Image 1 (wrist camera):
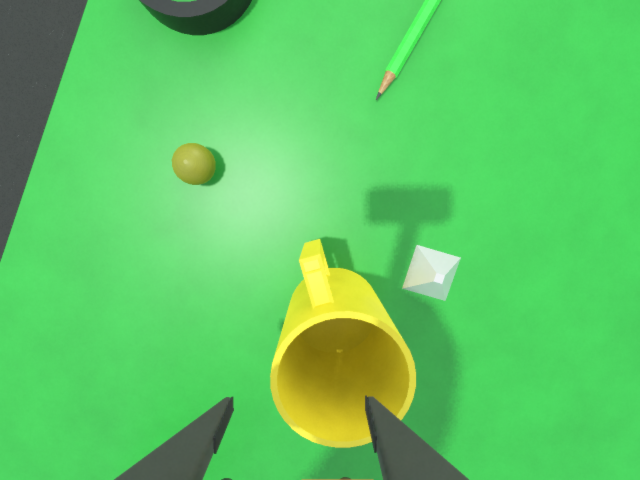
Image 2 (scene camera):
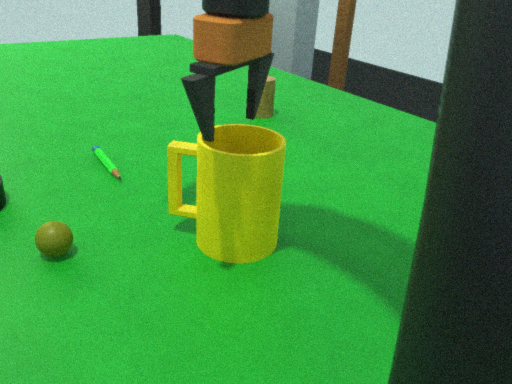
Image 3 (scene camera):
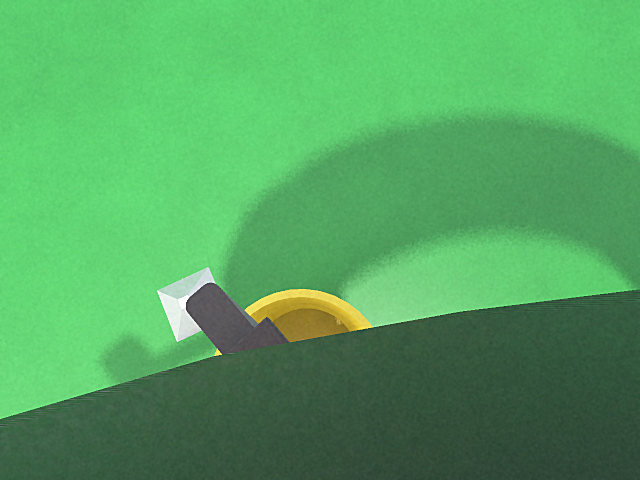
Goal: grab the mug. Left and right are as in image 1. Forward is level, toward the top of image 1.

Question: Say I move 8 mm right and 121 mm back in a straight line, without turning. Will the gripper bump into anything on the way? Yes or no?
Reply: No
